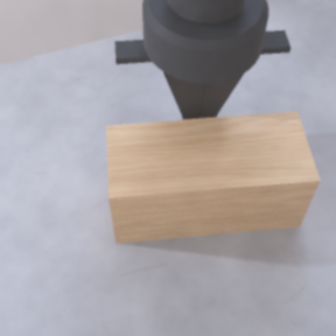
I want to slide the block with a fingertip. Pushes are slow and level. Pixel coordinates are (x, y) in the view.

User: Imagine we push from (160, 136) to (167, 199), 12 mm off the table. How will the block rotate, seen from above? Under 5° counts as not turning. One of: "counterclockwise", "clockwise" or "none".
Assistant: counterclockwise
